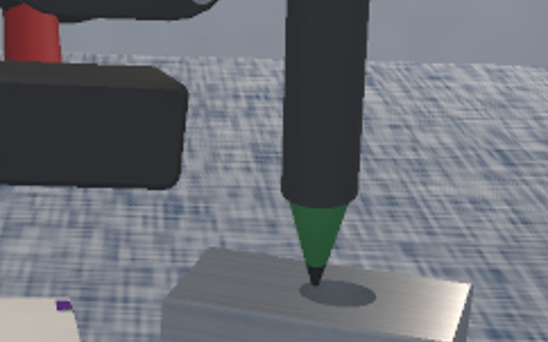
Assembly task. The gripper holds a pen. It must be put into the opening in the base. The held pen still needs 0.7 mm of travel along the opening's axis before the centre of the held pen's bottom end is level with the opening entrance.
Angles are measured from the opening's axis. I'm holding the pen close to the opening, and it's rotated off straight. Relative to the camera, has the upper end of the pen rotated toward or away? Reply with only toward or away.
toward

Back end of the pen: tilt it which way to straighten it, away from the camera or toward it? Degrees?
Away from the camera, 12°

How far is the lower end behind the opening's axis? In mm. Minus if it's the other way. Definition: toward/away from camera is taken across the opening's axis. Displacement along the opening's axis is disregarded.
1

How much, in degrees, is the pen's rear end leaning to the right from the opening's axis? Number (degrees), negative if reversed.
-3

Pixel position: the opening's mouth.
[337, 293]

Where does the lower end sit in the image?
[315, 284]

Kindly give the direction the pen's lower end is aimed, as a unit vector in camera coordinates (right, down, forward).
[0.11, 0.86, 0.50]

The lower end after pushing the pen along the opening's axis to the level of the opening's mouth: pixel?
[314, 288]

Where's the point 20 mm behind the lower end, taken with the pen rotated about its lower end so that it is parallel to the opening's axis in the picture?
[329, 148]
